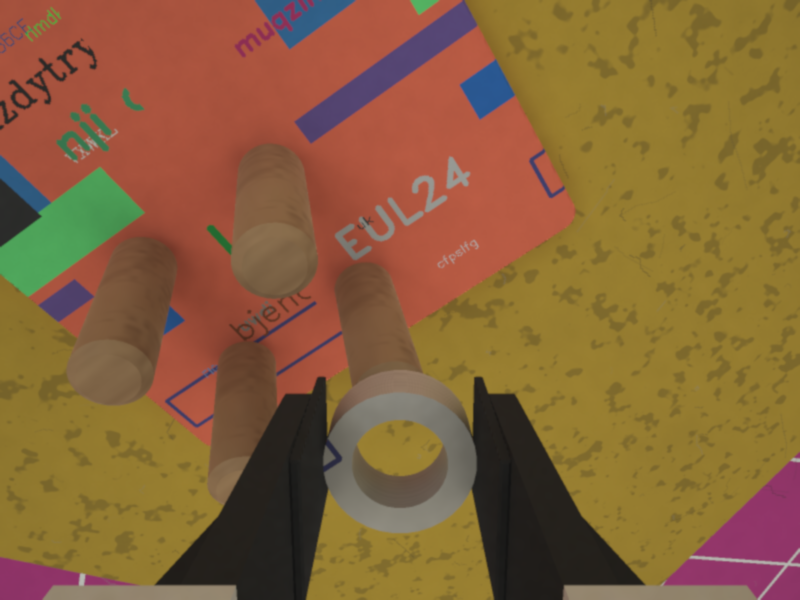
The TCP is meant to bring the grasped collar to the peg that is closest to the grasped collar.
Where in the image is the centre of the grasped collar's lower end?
[399, 435]
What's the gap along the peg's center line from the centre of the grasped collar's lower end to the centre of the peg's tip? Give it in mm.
10.1 mm
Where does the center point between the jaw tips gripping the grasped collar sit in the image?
[399, 432]
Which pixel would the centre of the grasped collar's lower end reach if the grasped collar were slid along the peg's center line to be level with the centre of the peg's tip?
[391, 403]
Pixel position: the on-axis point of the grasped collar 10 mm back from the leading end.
[399, 459]
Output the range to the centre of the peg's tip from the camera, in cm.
14.5 cm
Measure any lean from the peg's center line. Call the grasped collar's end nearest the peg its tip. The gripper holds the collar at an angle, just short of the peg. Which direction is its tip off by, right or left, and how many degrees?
Right, 6 degrees
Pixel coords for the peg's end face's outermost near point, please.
[386, 376]
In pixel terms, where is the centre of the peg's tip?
[392, 397]
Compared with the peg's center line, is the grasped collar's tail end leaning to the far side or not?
No
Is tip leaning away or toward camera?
away
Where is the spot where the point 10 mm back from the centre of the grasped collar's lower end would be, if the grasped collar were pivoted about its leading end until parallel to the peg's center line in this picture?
[409, 472]
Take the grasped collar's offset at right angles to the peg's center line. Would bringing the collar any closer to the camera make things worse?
No
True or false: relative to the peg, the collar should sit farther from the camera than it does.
False
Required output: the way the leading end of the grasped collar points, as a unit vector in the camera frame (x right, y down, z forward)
[0.00, -0.23, 0.97]
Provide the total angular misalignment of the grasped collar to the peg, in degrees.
20 deg
